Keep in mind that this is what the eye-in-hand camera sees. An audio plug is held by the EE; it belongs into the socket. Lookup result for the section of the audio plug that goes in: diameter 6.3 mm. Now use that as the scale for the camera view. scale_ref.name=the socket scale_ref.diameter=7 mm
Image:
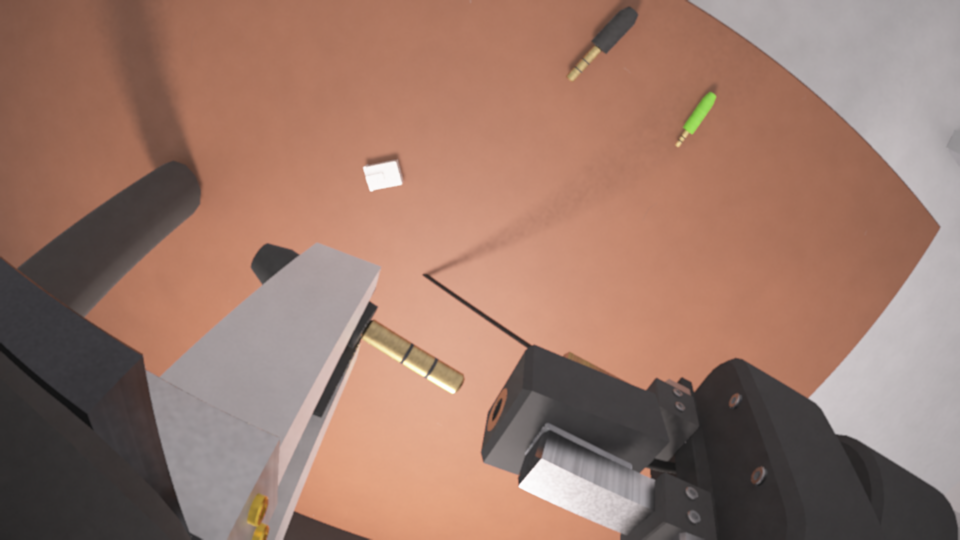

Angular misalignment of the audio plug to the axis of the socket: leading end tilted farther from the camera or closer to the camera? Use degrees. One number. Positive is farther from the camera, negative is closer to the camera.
6

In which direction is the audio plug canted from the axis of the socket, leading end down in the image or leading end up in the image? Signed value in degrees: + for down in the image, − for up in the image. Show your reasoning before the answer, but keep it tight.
Leading end at (460, 385)
50 mm back along its center line: (303, 286)
If it were straight, that would be at (296, 310)
The difference has a component of 23.5 px up in the image
At about 3.63 px/mm, that's 23.5 / 3.63 = 6.5 mm
Its rear end leans asin(6.5 / 50) = 7° that way, so its leading end points down in the image
=> 7

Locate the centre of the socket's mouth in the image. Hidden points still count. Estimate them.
(497, 409)

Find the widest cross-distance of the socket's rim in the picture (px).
25 px

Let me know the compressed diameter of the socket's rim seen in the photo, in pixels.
5 px

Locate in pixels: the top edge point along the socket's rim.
(501, 398)

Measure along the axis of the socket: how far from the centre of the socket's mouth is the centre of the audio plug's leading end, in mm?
12.0 mm

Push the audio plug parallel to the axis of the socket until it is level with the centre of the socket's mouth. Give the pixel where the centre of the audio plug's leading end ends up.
(500, 401)

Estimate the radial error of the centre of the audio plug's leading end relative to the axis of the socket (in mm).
2.4 mm
